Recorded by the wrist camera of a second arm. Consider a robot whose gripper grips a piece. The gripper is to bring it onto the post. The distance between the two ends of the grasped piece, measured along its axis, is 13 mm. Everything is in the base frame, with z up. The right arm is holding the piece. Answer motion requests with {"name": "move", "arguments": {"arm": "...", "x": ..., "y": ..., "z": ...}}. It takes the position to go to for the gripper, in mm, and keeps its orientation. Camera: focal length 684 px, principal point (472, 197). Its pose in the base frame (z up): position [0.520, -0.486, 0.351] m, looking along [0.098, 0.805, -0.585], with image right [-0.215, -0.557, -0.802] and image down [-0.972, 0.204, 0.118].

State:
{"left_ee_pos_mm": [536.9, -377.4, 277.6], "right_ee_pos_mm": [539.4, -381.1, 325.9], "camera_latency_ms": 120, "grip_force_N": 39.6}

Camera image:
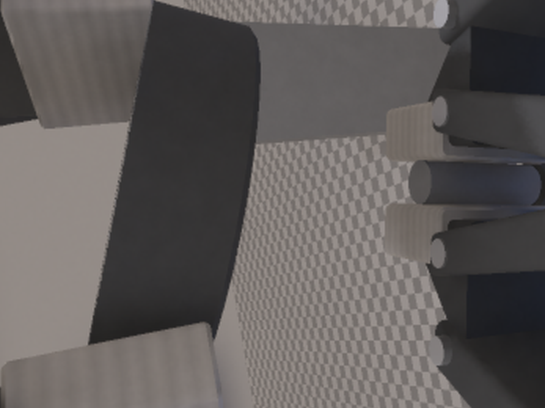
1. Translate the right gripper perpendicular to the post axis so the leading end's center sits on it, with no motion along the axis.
{"name": "move", "arguments": {"arm": "right", "x": 542.5, "y": -386.4, "z": 325.4}}

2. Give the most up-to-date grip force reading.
39.6 N

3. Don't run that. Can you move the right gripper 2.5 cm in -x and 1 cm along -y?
{"name": "move", "arguments": {"arm": "right", "x": 514.4, "y": -391.1, "z": 325.9}}
